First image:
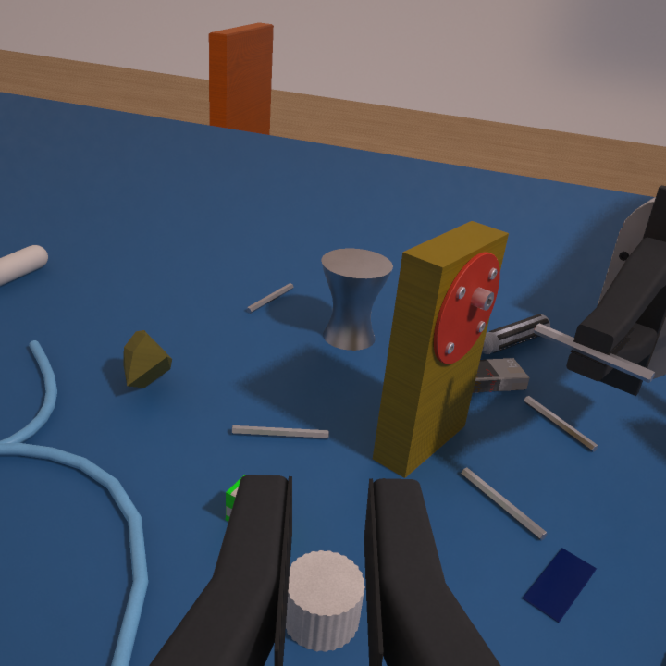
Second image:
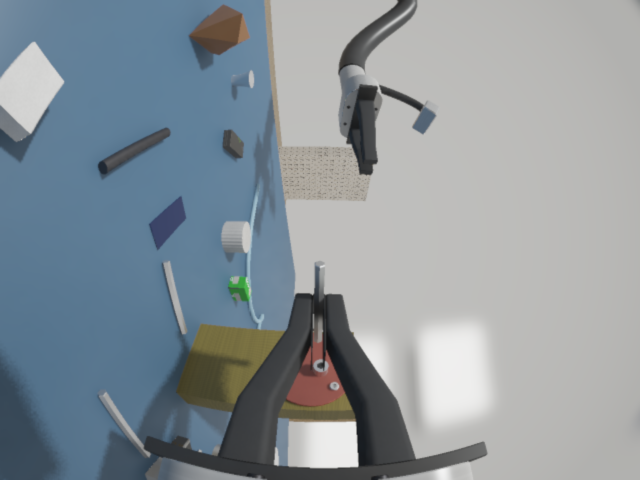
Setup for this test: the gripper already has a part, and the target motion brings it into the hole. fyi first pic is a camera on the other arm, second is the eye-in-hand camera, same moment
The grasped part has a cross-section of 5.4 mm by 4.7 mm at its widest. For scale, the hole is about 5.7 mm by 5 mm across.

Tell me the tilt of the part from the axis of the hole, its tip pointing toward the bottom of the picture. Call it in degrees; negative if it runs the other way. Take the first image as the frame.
-1

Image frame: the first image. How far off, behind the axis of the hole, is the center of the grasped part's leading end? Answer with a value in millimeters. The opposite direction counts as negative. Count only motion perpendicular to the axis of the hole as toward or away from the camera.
-1

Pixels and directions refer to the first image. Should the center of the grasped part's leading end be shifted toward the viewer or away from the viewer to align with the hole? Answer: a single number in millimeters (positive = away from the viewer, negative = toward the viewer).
1

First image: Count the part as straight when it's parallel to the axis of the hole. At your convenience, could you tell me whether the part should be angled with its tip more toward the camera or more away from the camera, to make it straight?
Toward

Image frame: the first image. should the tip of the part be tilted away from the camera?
no

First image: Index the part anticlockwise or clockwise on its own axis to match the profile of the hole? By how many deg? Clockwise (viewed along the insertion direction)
Hard to tell from this view: somewhere between 16° clockwise and 17° anticlockwise. I'd look again from closer, or from another side.

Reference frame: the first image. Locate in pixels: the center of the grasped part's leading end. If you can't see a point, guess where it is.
(536, 328)

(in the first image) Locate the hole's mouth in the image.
(489, 301)

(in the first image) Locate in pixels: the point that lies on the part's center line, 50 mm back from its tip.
(639, 372)

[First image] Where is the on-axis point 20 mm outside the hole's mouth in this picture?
(525, 316)

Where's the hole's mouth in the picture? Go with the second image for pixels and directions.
(320, 365)

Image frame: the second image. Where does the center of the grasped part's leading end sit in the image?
(317, 339)

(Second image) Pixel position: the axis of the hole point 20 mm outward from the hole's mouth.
(321, 350)

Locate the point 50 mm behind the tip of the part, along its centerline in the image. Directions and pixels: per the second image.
(319, 273)

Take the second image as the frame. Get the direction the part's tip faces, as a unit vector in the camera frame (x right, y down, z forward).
[-0.02, 0.86, 0.50]

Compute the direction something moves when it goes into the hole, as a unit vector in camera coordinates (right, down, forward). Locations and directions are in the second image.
[-0.02, 0.84, 0.55]

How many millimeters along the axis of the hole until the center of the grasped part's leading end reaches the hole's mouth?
27 mm

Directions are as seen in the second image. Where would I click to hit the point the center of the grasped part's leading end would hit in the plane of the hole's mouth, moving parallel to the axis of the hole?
(317, 362)

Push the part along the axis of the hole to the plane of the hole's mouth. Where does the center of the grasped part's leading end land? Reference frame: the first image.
(485, 307)
